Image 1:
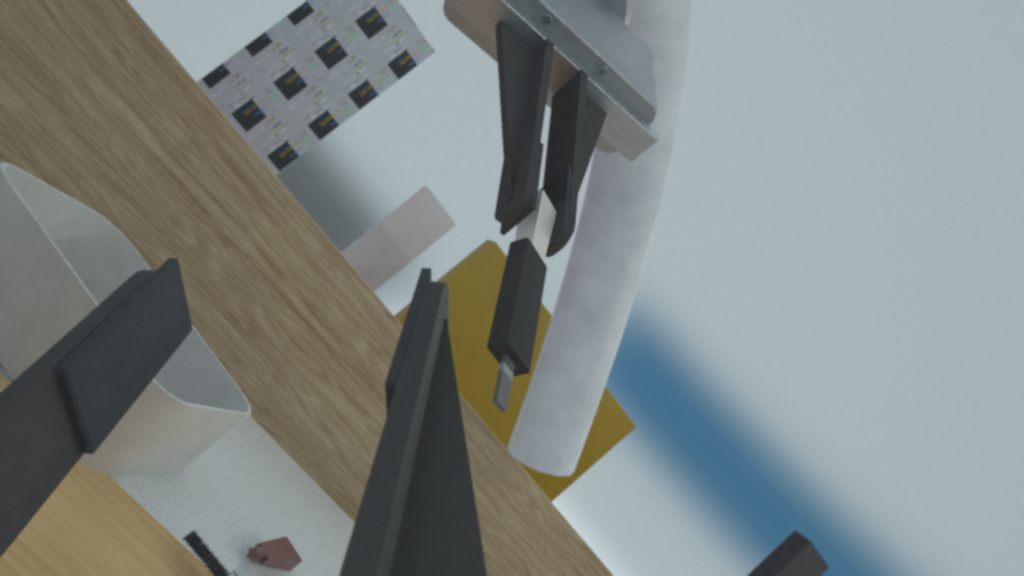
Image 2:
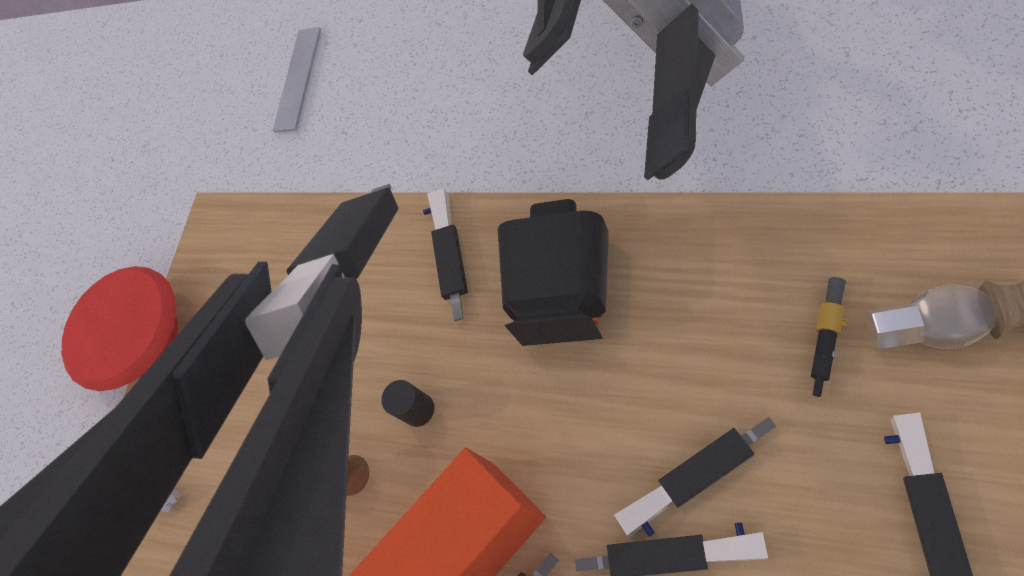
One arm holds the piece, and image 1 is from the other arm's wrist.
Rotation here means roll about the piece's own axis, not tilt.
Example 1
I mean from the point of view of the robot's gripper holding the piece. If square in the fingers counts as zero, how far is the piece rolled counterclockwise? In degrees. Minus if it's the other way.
+21
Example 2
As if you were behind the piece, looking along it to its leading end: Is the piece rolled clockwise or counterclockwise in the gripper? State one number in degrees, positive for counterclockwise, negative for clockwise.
+21
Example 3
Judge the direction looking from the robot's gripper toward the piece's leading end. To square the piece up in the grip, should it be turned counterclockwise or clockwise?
clockwise
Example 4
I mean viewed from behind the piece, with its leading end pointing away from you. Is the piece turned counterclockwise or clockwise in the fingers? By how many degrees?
counterclockwise, 21°
